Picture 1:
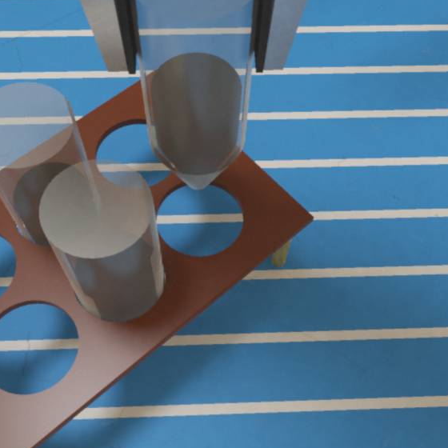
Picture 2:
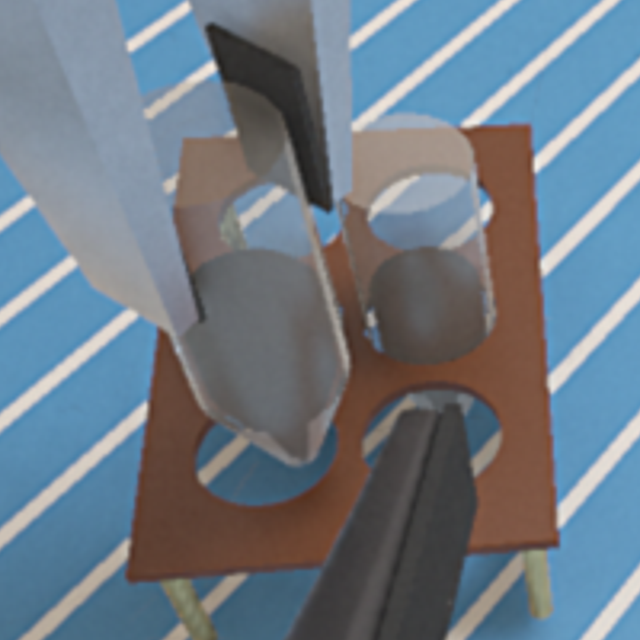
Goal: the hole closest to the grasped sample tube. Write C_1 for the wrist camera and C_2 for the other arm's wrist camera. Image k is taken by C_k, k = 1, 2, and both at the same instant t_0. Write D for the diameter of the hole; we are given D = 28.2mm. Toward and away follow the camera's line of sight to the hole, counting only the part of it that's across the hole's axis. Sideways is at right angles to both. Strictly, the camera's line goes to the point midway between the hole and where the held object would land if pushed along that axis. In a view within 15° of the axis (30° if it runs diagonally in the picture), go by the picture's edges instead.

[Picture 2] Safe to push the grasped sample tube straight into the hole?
No. Move the grasped sample tube 6 mm left and 8 mm away from the camera. Then guide it straight in.
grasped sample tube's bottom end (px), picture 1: [197, 180]
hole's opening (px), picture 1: [199, 216]
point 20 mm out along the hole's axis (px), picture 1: [199, 183]
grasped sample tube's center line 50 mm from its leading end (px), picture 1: [195, 72]
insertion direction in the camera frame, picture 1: [-0.02, 0.43, 0.90]
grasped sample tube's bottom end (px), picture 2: [299, 451]
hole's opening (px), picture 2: [266, 446]
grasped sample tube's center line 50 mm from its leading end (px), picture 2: [239, 276]
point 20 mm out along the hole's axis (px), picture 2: [242, 384]
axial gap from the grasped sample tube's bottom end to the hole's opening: 6 mm
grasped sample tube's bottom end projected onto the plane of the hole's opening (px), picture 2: [305, 468]
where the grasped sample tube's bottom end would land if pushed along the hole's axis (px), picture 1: [198, 189]
